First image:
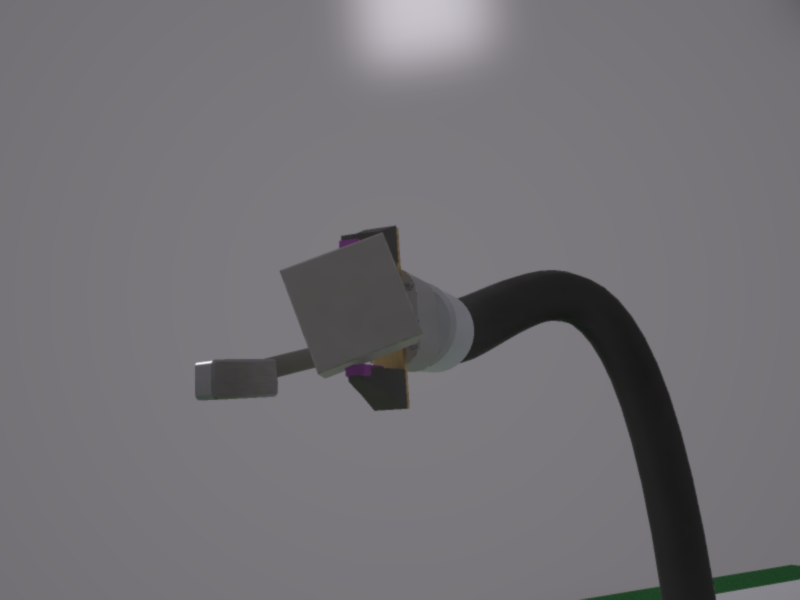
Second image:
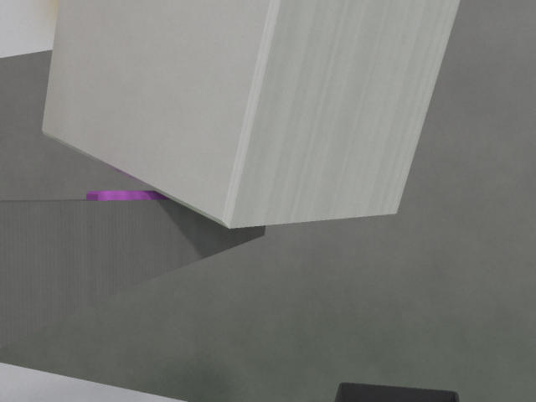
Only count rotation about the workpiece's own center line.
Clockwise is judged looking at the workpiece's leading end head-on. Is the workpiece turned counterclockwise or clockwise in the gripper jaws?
counterclockwise
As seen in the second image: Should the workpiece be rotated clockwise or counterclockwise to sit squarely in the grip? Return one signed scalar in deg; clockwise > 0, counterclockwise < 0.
-18
